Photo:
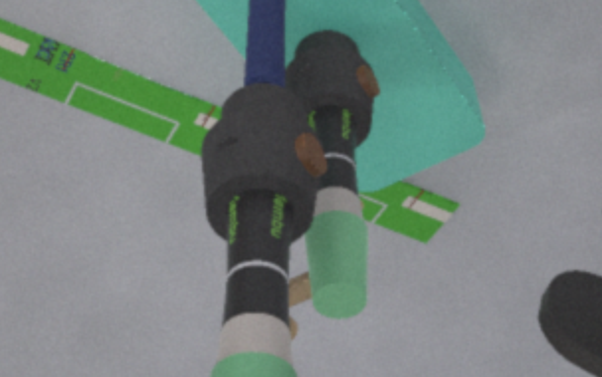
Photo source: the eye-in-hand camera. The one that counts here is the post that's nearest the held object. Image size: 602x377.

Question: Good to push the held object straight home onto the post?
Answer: Yes. It's lined up and straight, so push it straight on.
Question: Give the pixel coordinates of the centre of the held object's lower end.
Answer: [263, 115]
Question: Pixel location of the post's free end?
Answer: [264, 94]
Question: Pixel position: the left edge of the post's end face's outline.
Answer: [247, 93]
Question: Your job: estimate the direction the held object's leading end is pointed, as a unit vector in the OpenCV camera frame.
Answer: [0.02, -0.55, 0.84]
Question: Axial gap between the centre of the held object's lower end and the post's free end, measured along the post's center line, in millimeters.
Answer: 5.2 mm
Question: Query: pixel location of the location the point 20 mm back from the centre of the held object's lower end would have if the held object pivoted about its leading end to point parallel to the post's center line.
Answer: [260, 208]
